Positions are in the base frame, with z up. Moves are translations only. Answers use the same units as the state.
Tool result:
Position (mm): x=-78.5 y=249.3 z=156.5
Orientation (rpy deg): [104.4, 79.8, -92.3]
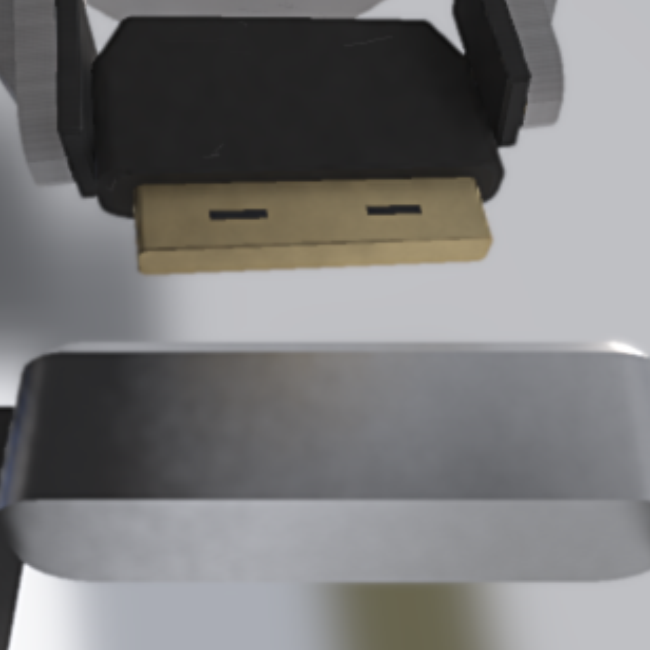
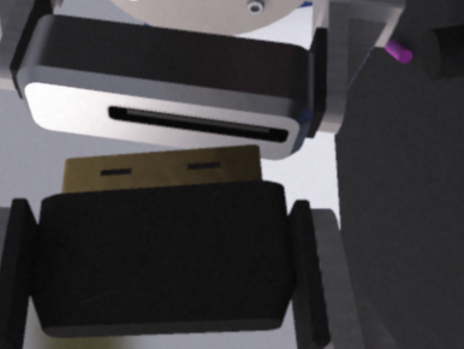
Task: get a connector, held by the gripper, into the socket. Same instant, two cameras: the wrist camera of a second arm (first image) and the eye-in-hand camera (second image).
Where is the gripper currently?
x=-78.5 y=249.3 z=156.5
